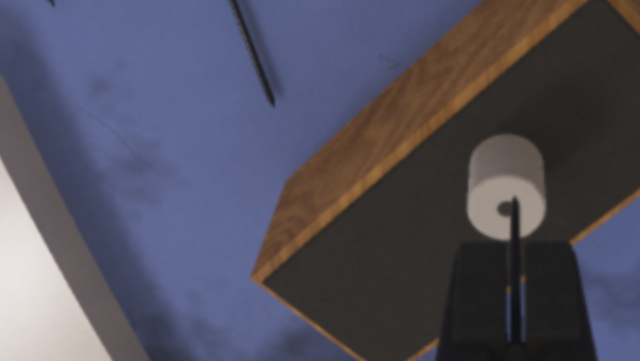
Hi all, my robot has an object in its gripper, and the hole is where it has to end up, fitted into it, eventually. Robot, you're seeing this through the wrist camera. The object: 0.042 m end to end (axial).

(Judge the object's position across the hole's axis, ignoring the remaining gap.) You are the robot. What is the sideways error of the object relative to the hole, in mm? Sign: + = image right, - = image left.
+1.5 mm
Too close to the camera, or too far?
Too close.
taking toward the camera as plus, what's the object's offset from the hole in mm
+4.4 mm
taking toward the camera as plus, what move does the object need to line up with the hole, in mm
-4.4 mm
